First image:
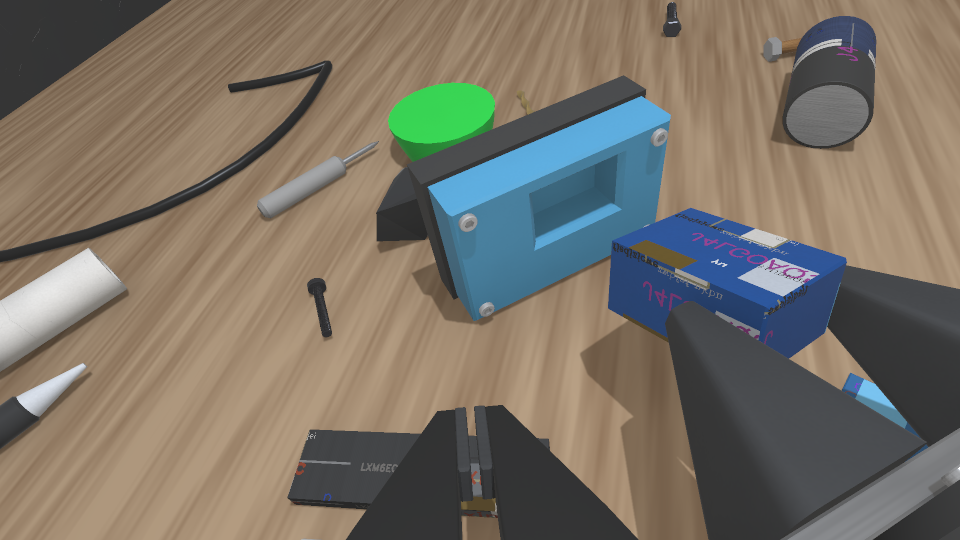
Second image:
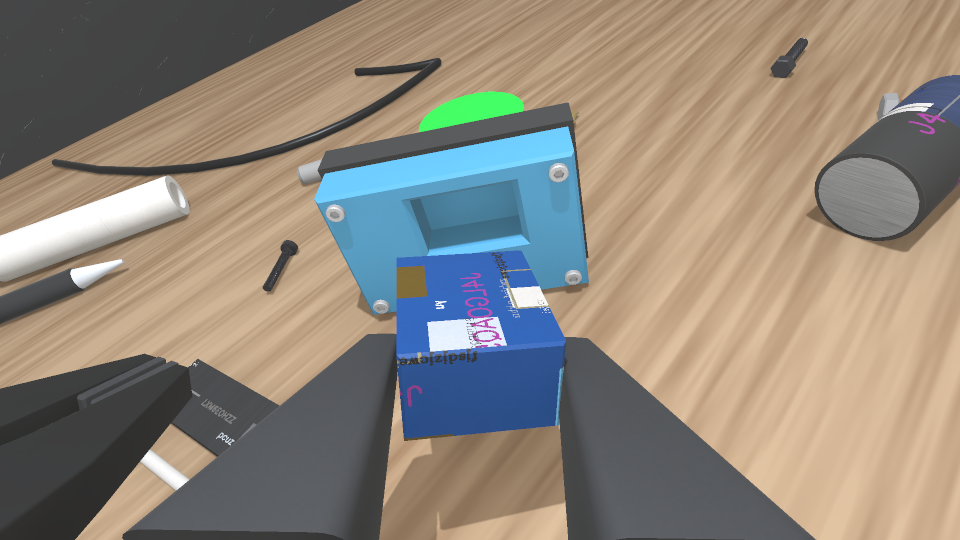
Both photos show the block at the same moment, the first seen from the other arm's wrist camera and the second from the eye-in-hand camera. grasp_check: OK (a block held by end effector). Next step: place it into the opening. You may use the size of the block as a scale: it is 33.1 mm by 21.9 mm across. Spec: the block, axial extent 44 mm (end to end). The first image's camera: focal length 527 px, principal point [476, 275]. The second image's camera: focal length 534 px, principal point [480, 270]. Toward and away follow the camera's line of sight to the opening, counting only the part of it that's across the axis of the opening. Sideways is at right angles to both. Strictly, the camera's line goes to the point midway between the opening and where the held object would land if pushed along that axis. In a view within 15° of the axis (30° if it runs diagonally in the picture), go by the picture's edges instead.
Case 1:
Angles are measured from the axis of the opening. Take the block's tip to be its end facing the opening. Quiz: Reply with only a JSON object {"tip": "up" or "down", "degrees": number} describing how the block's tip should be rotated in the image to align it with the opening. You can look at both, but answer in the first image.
{"tip": "up", "degrees": 17}
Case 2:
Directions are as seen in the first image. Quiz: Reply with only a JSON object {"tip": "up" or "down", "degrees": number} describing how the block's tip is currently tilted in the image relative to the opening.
{"tip": "down", "degrees": 17}
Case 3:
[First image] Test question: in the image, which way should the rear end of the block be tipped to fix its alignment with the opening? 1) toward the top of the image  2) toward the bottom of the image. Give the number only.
2
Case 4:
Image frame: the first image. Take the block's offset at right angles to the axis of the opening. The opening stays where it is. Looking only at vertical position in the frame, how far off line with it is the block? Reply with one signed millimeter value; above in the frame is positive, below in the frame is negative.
+2.5 mm
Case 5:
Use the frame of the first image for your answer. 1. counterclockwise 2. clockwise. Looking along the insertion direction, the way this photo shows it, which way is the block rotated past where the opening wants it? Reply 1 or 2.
2
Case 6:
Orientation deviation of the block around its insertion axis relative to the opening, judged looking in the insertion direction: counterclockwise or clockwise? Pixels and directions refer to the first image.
clockwise
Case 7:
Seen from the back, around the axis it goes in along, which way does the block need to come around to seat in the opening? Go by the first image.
Counterclockwise
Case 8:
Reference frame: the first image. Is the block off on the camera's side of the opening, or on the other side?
the camera's side
